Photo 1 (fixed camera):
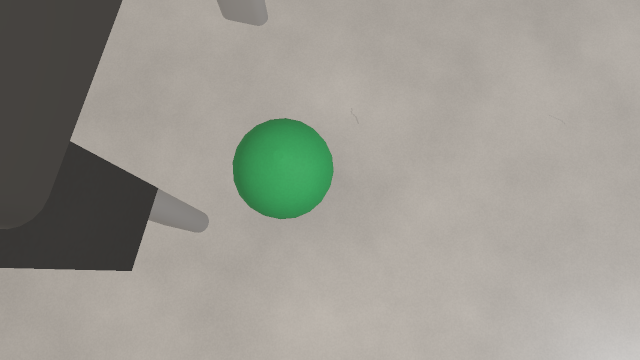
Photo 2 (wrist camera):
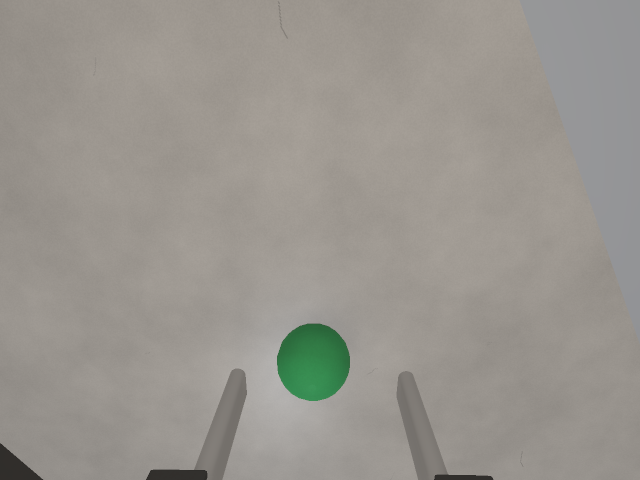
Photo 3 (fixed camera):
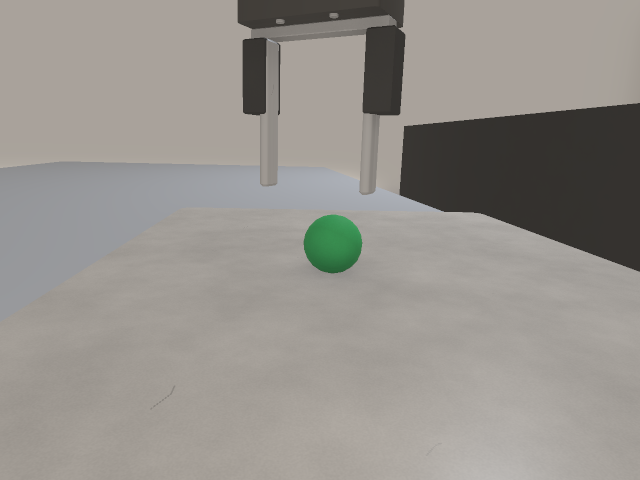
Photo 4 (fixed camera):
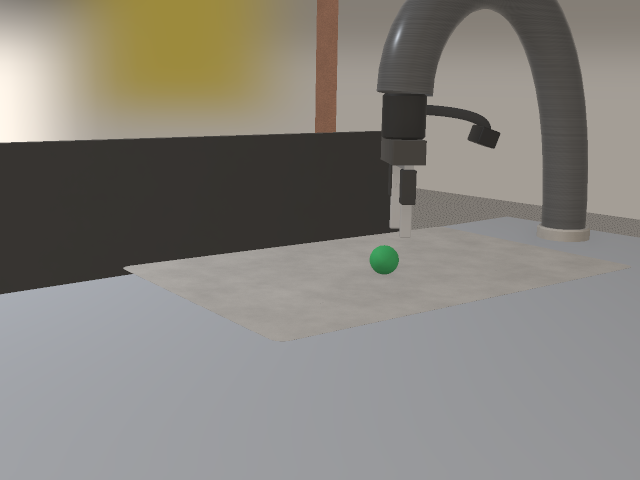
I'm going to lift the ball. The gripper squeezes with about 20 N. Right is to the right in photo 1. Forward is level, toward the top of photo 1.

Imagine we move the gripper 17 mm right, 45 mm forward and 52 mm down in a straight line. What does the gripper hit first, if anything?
The ball
